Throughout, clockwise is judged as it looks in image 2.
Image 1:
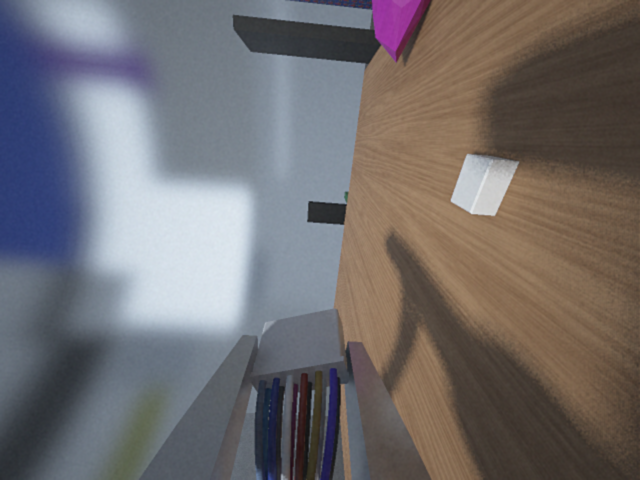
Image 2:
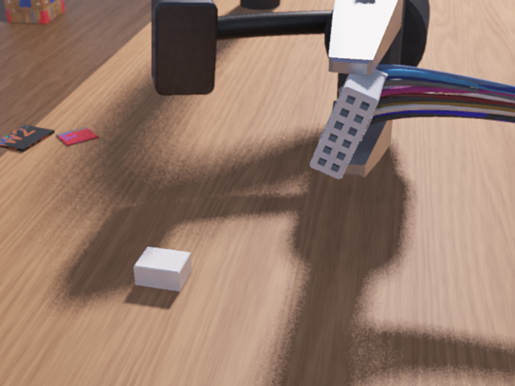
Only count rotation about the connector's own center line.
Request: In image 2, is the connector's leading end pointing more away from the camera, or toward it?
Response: toward
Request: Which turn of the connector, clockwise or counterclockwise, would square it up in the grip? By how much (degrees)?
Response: counterclockwise, 20°
